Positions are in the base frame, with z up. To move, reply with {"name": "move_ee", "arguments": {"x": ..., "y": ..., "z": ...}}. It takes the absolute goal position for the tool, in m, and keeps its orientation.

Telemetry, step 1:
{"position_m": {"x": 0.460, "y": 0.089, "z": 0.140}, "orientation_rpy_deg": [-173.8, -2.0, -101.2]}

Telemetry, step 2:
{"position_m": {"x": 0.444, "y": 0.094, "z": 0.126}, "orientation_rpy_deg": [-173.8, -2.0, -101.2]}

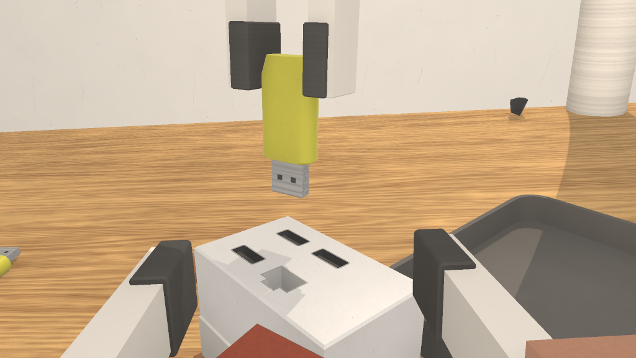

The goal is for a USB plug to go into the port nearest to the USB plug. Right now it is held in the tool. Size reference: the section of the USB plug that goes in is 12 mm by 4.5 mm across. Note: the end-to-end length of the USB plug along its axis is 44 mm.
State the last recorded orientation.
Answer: [-173.8, -2.0, -101.2]
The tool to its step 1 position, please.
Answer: {"name": "move_ee", "arguments": {"x": 0.460, "y": 0.089, "z": 0.140}}
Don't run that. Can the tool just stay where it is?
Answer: {"name": "move_ee", "arguments": {"x": 0.444, "y": 0.094, "z": 0.126}}
